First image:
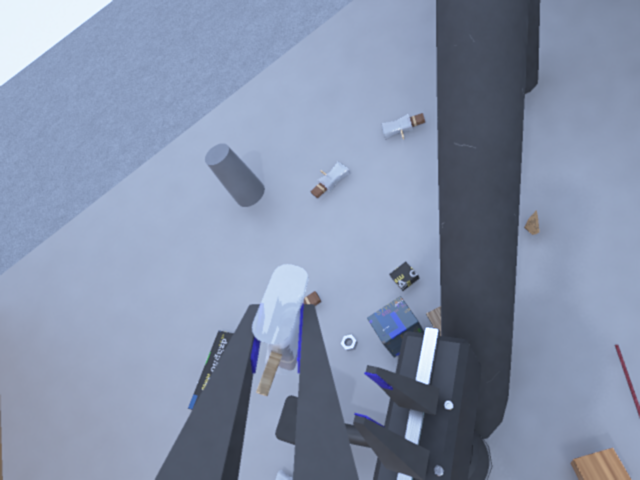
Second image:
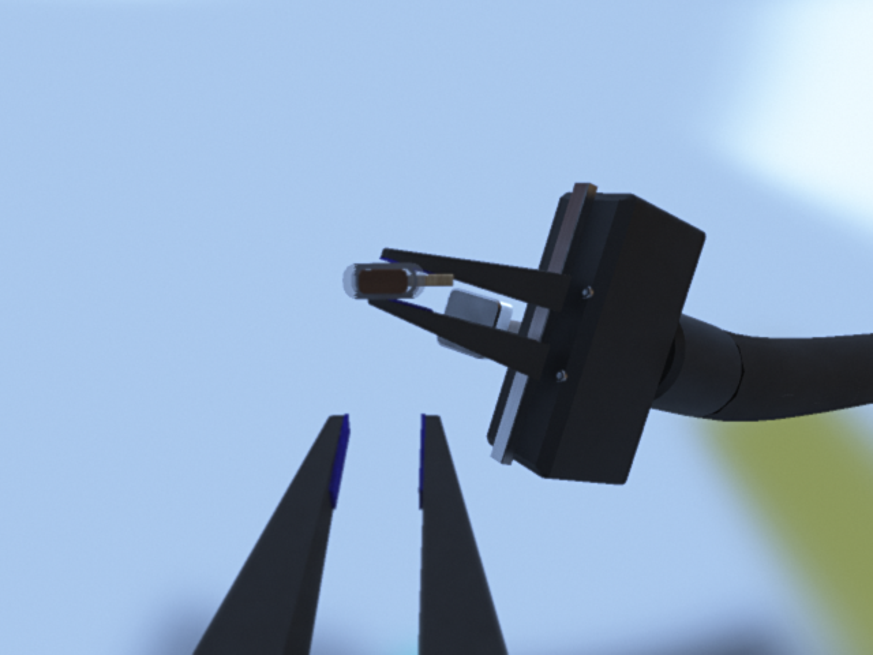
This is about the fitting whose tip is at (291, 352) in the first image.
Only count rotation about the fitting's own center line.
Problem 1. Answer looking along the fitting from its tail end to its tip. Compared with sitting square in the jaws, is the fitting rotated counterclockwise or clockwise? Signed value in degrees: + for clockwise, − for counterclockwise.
17
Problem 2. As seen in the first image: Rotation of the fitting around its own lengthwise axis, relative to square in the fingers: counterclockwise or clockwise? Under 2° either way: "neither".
clockwise
